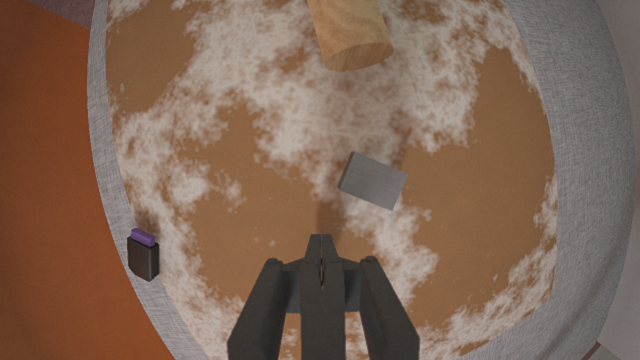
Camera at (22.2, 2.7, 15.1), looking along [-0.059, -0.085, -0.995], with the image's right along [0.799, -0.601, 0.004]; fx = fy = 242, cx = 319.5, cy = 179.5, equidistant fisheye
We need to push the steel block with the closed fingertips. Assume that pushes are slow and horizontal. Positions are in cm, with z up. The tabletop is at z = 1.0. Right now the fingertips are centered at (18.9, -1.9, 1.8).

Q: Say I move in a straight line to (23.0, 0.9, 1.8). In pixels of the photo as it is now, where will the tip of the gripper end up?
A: (349, 172)

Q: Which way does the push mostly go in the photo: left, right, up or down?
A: up

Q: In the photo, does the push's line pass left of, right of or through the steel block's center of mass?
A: Left of it

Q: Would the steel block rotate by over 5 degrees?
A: Yes

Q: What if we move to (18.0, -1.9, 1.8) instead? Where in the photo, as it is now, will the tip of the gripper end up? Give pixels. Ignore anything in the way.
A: (308, 259)
